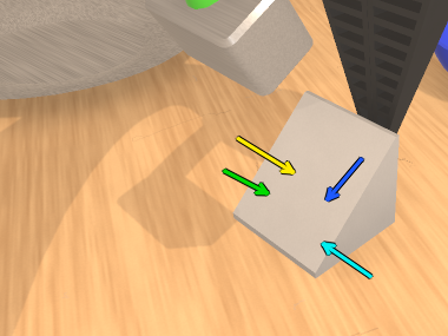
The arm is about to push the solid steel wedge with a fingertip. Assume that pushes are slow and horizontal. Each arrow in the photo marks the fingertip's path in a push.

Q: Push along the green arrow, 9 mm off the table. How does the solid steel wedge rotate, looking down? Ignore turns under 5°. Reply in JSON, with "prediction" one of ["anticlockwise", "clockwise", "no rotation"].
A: {"prediction": "anticlockwise"}
